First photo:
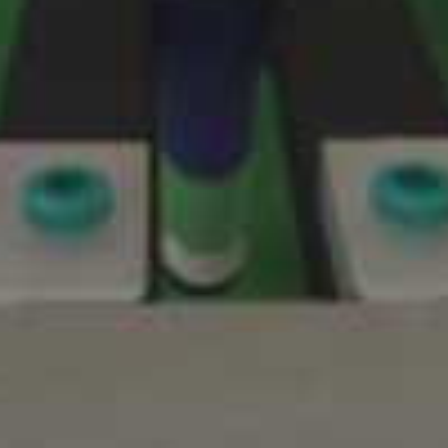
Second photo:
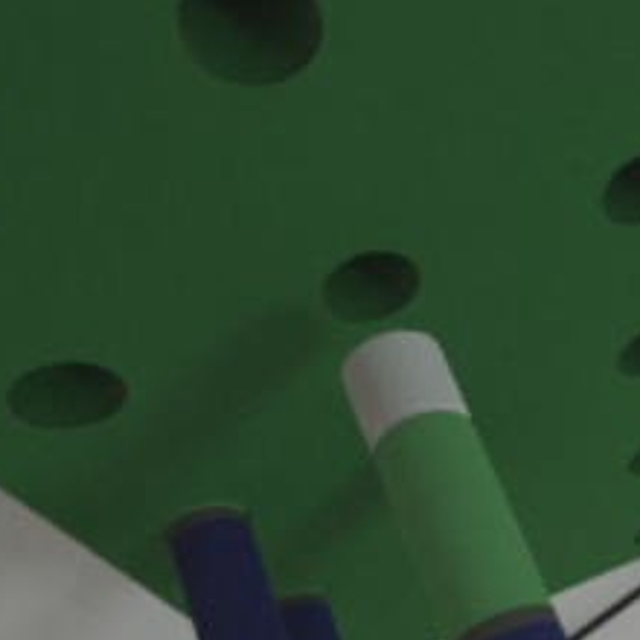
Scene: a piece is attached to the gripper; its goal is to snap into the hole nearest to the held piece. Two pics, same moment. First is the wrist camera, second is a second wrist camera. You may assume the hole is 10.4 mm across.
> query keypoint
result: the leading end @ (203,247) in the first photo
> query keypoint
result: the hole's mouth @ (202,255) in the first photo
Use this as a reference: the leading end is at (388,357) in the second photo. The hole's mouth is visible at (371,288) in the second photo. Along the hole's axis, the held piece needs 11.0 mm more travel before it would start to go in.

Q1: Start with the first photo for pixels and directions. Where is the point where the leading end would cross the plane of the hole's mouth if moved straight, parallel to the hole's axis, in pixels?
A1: (202,279)
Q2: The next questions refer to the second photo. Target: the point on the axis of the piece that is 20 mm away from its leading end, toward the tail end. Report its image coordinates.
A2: (459,527)
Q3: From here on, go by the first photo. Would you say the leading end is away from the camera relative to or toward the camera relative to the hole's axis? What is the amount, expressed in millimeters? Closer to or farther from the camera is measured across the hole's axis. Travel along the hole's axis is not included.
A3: 3.0 mm toward
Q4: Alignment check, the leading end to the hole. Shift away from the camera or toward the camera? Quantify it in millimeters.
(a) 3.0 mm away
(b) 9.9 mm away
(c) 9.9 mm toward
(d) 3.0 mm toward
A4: a
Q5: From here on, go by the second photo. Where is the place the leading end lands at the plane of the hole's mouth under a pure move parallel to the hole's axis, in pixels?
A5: (354,274)
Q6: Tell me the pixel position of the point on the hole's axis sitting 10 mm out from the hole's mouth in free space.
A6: (402,362)
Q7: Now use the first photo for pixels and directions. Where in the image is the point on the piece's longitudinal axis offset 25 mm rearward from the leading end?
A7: (206,163)
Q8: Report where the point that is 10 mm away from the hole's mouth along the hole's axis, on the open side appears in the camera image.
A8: (203,225)
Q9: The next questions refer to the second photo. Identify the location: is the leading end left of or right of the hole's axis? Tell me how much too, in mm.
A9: 1.1 mm left
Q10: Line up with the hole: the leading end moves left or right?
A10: Right
